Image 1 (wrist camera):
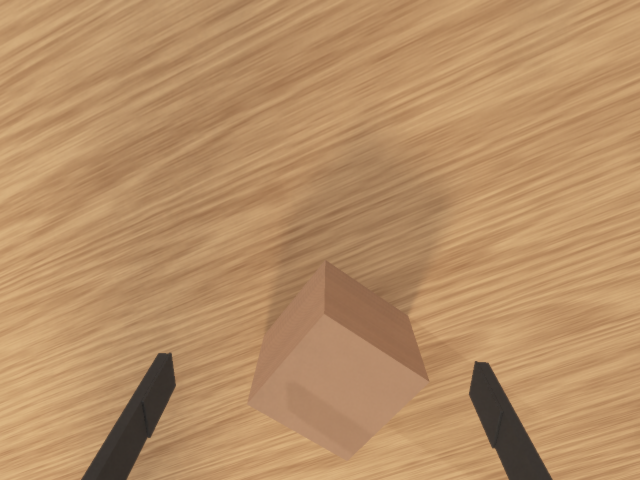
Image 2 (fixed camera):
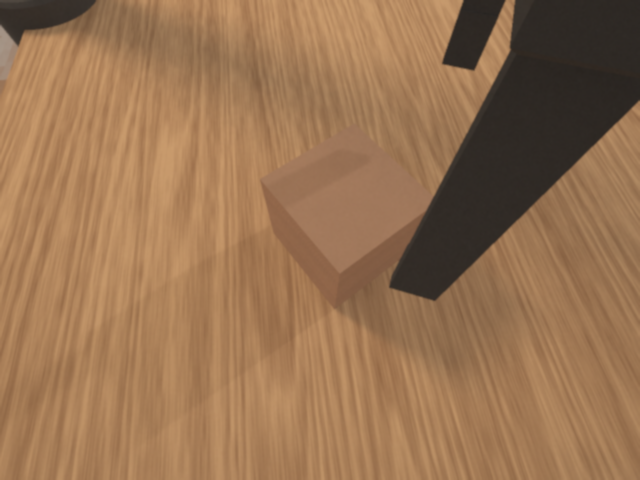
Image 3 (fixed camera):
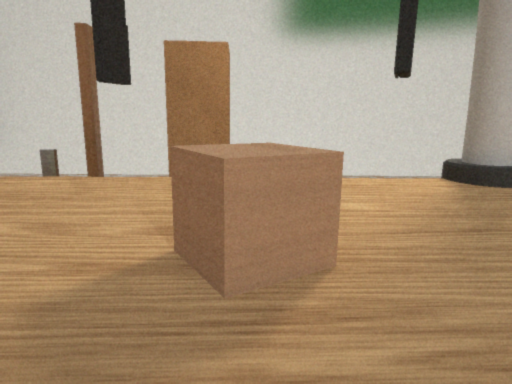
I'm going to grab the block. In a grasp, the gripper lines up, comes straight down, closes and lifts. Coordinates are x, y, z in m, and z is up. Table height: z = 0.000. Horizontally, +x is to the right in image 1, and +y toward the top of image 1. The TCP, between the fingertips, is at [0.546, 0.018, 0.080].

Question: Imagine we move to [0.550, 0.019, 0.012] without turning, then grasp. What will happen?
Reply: It slips out as the fingers close.
